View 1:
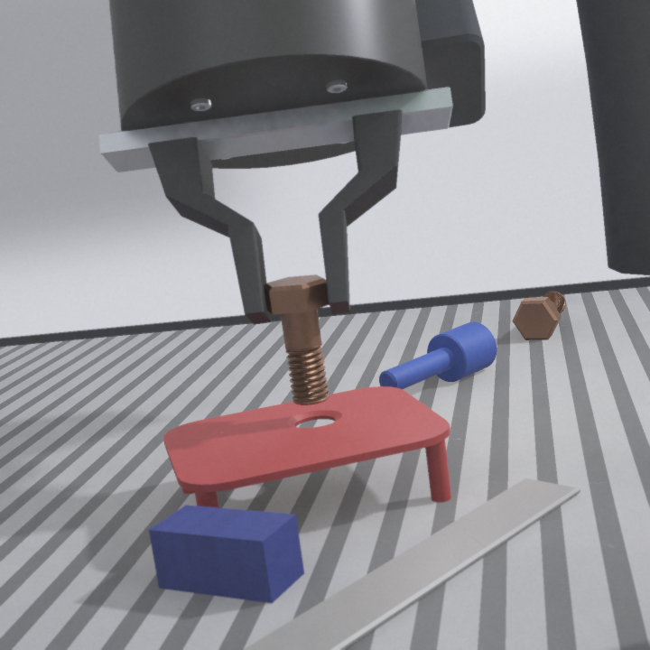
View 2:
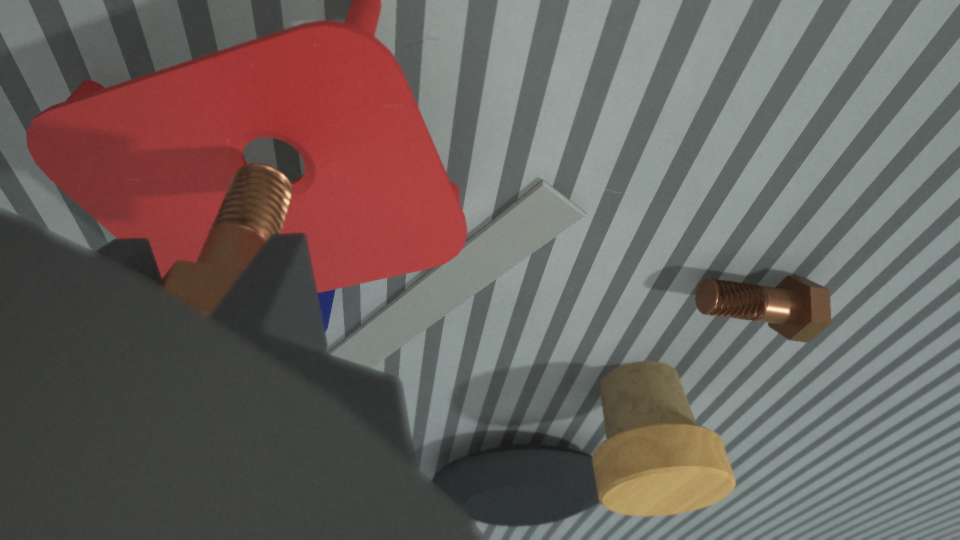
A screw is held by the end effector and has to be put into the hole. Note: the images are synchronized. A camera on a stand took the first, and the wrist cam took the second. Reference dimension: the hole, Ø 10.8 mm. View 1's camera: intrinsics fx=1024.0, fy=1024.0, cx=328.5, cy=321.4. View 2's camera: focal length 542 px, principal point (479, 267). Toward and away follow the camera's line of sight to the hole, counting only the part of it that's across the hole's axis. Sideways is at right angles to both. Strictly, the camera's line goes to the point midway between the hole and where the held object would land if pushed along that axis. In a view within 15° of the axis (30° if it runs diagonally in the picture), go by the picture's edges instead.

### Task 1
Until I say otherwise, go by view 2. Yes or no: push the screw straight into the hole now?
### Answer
Yes. It's lined up and straight, so guide it straight in.
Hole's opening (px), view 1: (314, 418)
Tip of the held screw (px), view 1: (311, 400)
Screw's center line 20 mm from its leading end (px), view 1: (300, 326)
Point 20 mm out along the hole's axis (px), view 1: (304, 346)
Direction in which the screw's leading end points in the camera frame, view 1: [0.13, 0.97, 0.20]
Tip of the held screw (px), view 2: (264, 185)
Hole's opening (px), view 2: (272, 166)
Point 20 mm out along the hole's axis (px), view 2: (242, 246)
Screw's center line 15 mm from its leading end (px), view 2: (240, 248)
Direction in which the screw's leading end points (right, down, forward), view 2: [-0.02, -0.75, 0.67]
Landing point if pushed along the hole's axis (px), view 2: (271, 166)
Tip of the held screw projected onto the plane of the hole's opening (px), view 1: (313, 418)
